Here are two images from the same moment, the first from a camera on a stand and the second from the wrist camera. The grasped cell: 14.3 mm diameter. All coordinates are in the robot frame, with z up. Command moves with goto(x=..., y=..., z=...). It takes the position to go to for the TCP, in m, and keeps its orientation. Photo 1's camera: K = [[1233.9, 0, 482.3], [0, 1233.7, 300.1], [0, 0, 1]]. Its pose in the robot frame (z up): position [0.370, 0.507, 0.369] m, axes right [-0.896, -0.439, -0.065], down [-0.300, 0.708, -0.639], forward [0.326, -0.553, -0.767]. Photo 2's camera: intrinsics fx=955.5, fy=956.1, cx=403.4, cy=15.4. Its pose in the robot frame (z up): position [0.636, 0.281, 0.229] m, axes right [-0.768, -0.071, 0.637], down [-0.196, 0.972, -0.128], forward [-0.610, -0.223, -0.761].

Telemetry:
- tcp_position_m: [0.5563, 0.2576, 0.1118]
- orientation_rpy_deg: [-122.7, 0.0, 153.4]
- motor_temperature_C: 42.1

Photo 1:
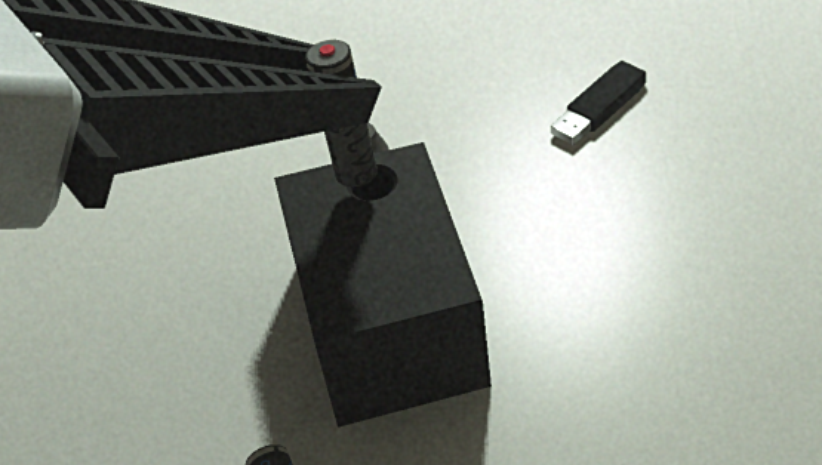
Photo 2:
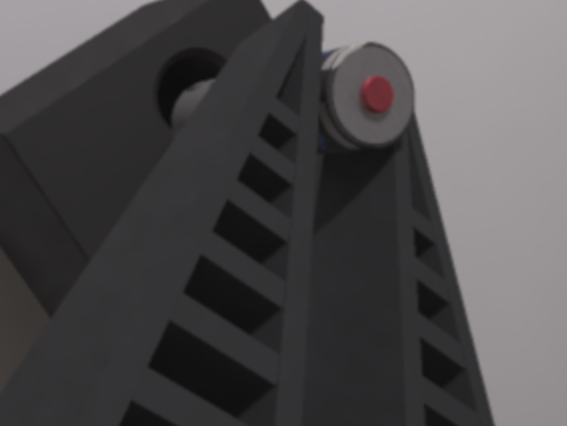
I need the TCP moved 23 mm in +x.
goto(x=0.5793, y=0.2576, z=0.1118)

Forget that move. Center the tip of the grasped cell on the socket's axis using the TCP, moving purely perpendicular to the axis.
goto(x=0.5547, y=0.2521, z=0.1118)
